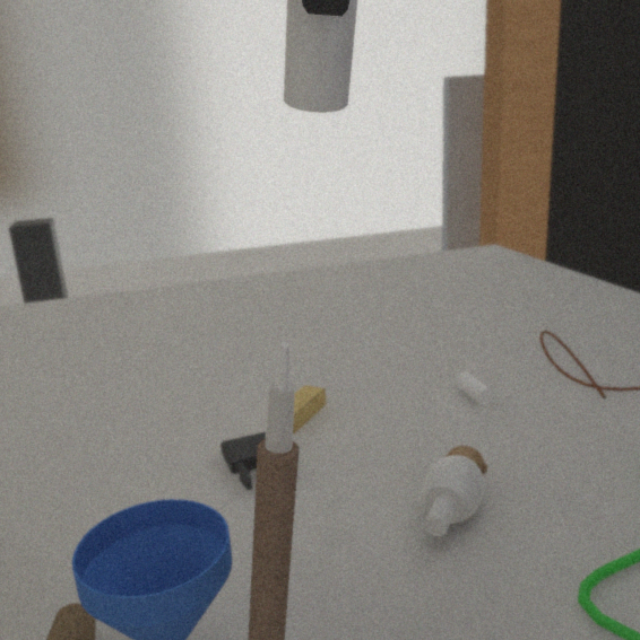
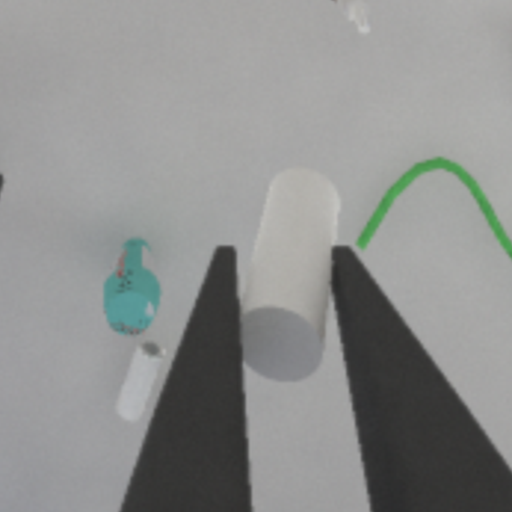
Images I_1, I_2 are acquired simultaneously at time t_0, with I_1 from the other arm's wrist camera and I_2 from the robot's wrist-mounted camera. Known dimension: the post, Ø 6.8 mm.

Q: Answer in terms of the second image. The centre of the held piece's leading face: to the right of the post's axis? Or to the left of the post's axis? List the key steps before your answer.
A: Leading end at (303, 197), post at (365, 29)
Gap along the axis ≈ 55.3 mm
Pushed straight on, it lands at (274, 46)
Its miss has a component of 91.0 px to the left
Scale that way ≈ 4.32 px/mm
Offset = 91.0 / 4.32 = 21.1 mm
So: left
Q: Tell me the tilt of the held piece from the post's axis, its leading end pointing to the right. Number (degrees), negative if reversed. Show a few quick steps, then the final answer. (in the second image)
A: Leading end at (303, 197)
20 mm back along its center line: (287, 287)
If it were straight, that would be at (321, 289)
The difference has a component of 31.3 px to the left
At about 7.18 px/mm, that's 31.3 / 7.18 = 4.4 mm
Its back end leans asin(4.4 / 20) = 13° that way, so its leading end points to the right
So: 13
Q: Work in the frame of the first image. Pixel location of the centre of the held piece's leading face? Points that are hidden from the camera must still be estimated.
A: (315, 103)
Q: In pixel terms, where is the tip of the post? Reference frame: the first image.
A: (284, 344)
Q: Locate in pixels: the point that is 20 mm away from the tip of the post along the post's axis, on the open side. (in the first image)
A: (290, 263)
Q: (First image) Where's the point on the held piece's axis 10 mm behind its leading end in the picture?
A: (319, 42)
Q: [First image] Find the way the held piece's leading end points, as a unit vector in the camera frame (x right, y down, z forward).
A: [-0.06, 0.82, 0.56]
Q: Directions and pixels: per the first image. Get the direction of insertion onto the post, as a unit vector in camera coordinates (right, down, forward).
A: [-0.07, 0.93, 0.36]
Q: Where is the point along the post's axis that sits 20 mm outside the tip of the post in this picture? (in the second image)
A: (384, 70)
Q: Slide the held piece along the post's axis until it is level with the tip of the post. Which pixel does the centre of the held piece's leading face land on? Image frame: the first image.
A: (295, 385)
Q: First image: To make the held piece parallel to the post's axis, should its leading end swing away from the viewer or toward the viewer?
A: toward
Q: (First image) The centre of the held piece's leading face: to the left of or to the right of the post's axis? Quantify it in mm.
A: right, 2.9 mm
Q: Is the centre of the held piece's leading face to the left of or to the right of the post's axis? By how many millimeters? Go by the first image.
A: right, 2.9 mm
